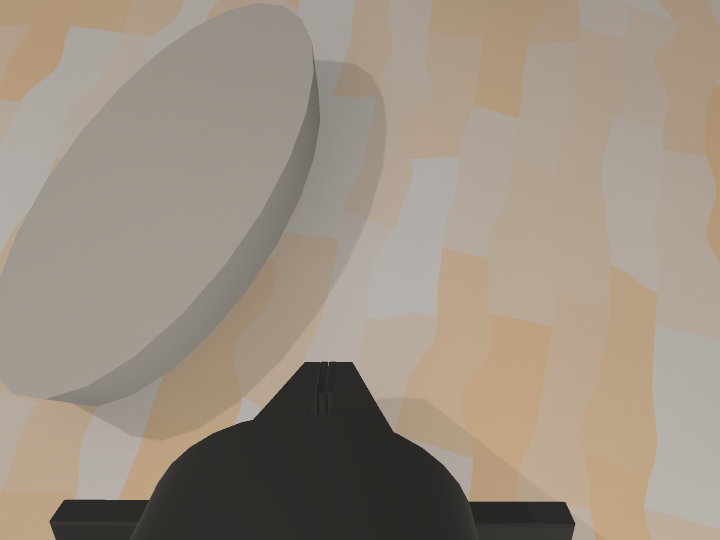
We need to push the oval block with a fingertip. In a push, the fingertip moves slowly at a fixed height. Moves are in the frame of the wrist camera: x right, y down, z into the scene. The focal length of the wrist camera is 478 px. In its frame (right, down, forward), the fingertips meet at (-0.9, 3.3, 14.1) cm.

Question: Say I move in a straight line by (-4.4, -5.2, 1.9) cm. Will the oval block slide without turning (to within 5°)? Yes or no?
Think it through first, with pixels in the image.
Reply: The push goes from (329, 381) to (202, 214).
In the image, it goes mostly up.
The center of mass is at (183, 190). Projected to the push's height, it's at (179, 185).
The push's line passes through the center of mass.
Pushing up, through the center of mass, slides it with almost no turn.
Answer: Yes

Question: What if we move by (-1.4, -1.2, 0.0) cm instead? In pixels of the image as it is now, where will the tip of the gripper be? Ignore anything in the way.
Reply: (283, 339)

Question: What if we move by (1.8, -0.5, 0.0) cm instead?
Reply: (390, 363)

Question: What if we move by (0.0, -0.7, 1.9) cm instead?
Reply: (333, 345)

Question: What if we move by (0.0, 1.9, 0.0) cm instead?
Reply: (328, 446)
